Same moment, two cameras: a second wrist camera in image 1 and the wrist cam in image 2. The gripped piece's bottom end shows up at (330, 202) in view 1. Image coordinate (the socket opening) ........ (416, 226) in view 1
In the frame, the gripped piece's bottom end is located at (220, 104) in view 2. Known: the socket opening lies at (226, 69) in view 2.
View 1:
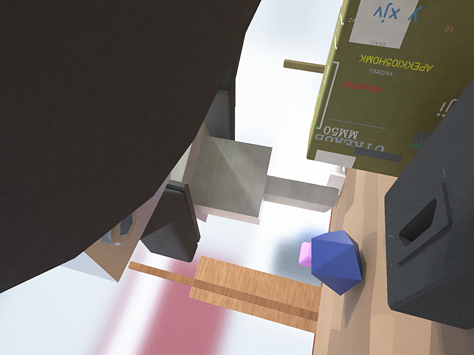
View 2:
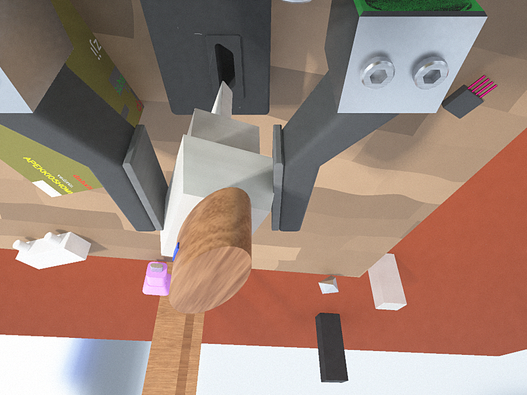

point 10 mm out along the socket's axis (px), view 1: (381, 218)
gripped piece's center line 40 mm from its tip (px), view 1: (204, 178)
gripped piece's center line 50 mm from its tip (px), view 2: (211, 220)
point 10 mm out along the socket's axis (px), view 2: (224, 84)
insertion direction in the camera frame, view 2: [0.00, -0.81, 0.59]
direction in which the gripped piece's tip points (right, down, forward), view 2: [-0.02, -0.81, 0.58]
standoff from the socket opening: 26.0 mm
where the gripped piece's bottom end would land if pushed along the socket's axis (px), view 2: (225, 63)
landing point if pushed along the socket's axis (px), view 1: (421, 222)

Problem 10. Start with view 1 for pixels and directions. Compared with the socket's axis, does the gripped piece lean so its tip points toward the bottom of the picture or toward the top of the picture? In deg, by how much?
up, 1 deg

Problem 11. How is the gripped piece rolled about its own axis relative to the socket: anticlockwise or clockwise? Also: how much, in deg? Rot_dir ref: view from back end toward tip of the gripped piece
clockwise, 22 deg

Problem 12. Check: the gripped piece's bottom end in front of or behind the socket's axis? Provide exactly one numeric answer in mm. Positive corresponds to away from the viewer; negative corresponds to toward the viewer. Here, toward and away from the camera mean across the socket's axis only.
-2.3
